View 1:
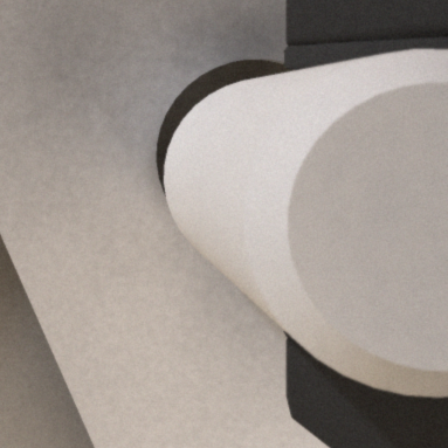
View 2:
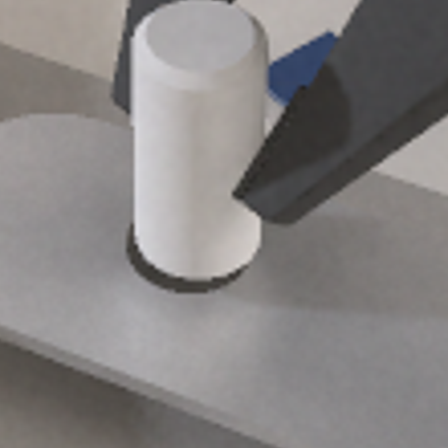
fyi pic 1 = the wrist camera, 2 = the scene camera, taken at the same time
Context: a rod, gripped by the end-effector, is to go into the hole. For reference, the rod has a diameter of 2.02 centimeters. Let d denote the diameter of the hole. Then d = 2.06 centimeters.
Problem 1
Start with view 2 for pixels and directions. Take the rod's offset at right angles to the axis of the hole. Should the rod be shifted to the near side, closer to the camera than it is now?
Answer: No
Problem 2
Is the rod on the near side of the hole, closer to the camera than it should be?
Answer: Yes
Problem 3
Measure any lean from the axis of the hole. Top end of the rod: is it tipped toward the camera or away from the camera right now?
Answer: away
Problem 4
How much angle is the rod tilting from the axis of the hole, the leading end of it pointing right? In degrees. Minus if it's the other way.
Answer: 1.7
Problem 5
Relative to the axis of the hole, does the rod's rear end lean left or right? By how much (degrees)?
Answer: Left, 1.7°
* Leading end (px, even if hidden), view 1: [263, 176]
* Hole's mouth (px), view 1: [256, 156]
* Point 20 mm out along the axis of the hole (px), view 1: [306, 175]
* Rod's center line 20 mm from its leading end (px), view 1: [316, 191]
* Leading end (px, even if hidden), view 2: [197, 240]
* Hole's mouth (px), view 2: [188, 244]
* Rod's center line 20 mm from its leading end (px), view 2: [198, 153]
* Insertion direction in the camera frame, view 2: [0.03, 0.69, 0.72]
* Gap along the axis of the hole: 2.7 mm
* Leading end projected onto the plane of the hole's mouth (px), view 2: [197, 251]
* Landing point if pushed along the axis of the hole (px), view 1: [257, 173]
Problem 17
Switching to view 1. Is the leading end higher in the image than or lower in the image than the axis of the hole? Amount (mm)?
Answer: Lower, 1.9 mm
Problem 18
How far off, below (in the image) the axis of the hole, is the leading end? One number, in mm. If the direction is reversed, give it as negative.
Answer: 1.9
